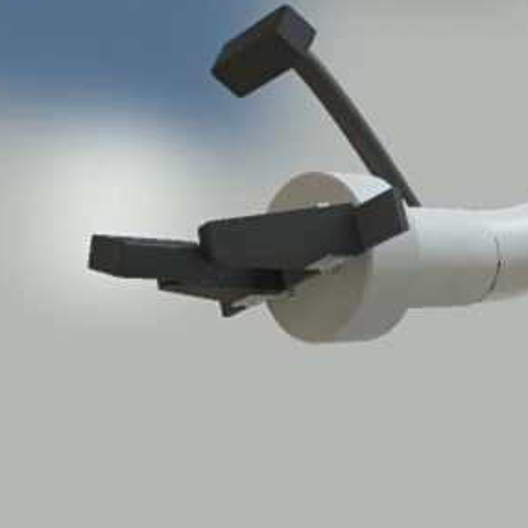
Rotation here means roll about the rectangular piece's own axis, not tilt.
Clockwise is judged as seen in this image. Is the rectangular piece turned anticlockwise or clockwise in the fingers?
Clockwise
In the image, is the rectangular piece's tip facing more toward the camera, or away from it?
Toward
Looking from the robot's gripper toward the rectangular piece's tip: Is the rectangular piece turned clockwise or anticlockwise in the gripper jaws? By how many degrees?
Anticlockwise, 27 deg
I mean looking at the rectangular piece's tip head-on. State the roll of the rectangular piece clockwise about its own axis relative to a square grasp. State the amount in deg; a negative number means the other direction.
27
